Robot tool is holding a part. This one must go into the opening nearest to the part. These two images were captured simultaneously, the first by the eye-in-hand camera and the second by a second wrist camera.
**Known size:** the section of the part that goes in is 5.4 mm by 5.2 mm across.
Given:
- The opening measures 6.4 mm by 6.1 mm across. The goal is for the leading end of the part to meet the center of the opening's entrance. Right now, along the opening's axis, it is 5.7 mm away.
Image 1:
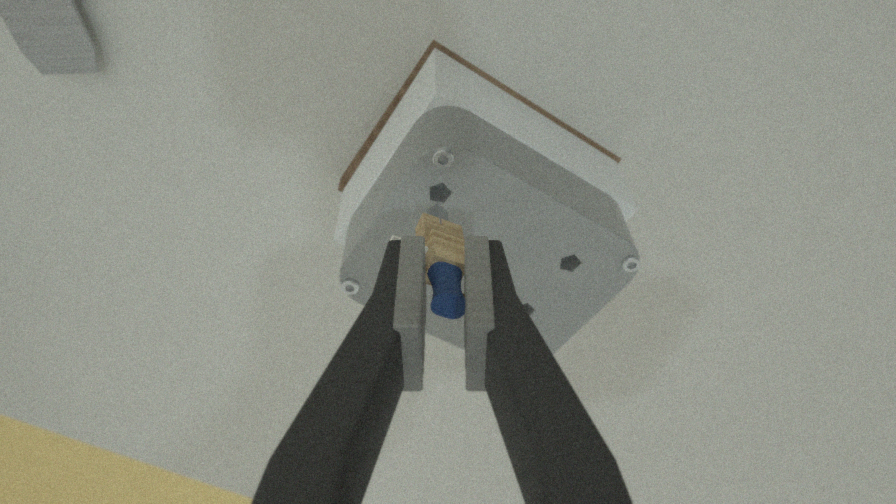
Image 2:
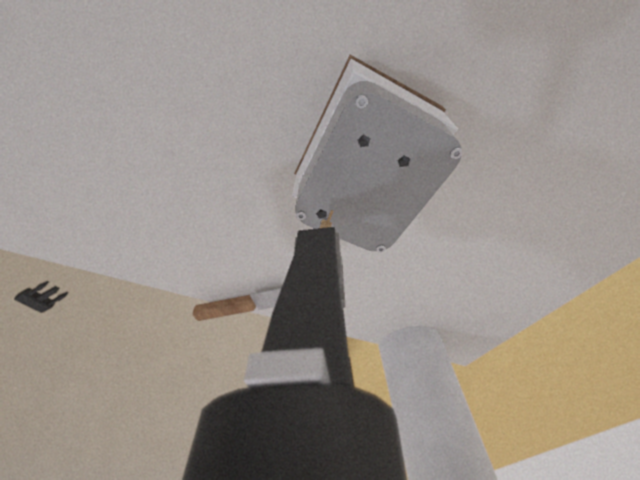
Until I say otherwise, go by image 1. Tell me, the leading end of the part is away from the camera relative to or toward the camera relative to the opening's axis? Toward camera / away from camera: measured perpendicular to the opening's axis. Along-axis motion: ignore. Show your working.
Image 1: tip at (436, 212), opening at (439, 193)
Image 2: tip at (325, 221), opening at (321, 214)
Let g be the gap along the axis, d the offset away from image 1's camera, and s the offset to the right in image 1
s ≈ -1.0 mm
In image 1 it looks 5.0 mm out along the axis: 0.54 g + 0.84 d = 5.0
In image 2 it looks 3.6 mm out along the axis: 0.55 g - 0.15 d - 0.82 s = 3.6
Solving: g = 5.7 mm, d = 2.3 mm
So: away

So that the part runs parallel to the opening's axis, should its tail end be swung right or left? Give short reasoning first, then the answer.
Tip at (436, 212)
30 mm back along its center line: (445, 278)
If it were straight, that would be at (437, 286)
The difference has a component of 8.3 px right
At about 4.43 px/mm, that's 8.3 / 4.43 = 1.9 mm
Its tail end leans asin(1.9 / 30) = 4° that way, so its tip points left
So: left

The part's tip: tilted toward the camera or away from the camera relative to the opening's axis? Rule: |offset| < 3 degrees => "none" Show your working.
If it were straight, the part would be seen about 34° from end-on
It's seen about 30° from end-on
Its tail end leans 34 - 30 = 4° toward the camera, so its tip points away from the camera
So: away

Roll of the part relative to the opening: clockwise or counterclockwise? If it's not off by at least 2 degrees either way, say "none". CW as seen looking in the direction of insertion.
counterclockwise
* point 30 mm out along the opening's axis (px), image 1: (441, 263)
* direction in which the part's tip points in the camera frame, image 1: [-0.09, -0.55, 0.83]
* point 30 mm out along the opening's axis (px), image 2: (319, 249)
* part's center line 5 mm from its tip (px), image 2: (324, 226)
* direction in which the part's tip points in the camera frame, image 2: [0.12, -0.58, 0.81]
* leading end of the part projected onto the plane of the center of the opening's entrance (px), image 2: (325, 215)
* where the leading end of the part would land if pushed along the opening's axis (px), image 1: (436, 200)

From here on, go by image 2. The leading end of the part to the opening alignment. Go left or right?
left

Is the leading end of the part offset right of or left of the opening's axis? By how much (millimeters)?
right, 2.4 mm
